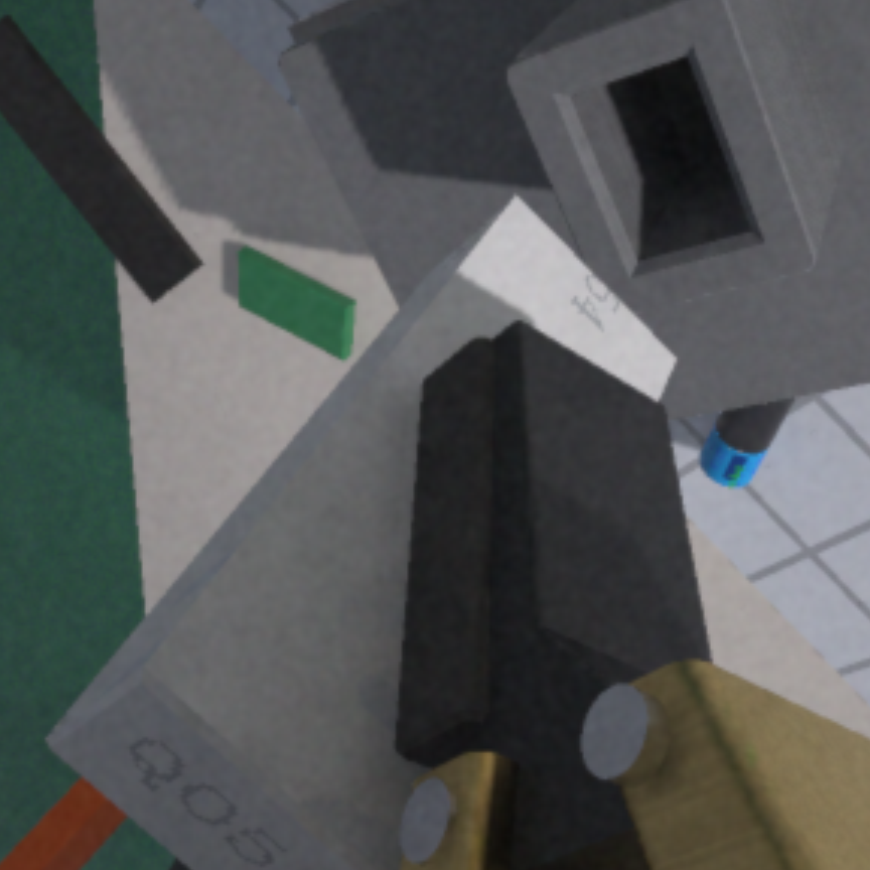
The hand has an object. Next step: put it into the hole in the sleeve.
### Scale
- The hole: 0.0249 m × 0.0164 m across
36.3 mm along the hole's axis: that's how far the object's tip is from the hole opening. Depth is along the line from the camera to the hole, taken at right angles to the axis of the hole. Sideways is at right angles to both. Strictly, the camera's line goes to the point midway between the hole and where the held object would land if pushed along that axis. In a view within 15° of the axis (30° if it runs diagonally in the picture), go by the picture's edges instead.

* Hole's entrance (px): (658, 168)
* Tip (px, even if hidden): (550, 312)
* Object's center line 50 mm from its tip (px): (339, 650)
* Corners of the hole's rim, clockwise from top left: (566, 99), (684, 58), (750, 236), (635, 265)
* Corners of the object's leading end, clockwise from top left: (436, 273), (518, 199), (670, 354), (580, 415)
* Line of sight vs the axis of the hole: 25 degrees
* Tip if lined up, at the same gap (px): (584, 296)
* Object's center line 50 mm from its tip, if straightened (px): (354, 633)
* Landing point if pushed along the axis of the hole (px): (630, 183)
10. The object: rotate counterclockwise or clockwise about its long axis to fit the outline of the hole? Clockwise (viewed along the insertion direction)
Clockwise
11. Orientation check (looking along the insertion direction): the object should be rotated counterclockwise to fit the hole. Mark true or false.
False
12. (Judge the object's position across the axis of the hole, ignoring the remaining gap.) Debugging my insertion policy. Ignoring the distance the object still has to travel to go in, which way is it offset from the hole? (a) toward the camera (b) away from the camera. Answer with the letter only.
b
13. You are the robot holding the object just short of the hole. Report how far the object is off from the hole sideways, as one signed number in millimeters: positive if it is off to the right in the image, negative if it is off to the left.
-2.2 mm
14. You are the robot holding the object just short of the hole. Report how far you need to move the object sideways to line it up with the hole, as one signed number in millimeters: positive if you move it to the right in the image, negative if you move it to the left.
+2.2 mm
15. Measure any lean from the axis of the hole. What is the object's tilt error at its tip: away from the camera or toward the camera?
The tip is off by 3° toward the camera.
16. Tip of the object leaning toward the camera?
Yes
